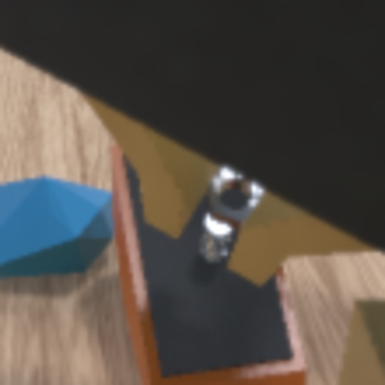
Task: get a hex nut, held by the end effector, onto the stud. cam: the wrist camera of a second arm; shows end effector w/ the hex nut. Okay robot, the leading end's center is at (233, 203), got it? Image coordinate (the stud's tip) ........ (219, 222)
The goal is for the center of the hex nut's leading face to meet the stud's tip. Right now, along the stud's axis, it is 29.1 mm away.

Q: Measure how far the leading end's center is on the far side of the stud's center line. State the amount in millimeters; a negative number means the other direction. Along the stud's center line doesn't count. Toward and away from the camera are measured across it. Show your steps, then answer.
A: Leading end at (233, 203), stud at (219, 222)
Gap along the axis ≈ 29.1 mm
Pushed straight on, it lands at (218, 253)
Its miss has a component of 30.8 px to the near side
Scale that way ≈ 4.39 px/mm
Offset = 30.8 / 4.39 = 7.0 mm
Answer: -7.0
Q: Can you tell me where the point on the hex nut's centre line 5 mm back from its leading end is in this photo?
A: (235, 193)
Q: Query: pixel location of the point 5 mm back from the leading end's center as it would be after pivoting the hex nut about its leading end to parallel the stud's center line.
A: (236, 193)
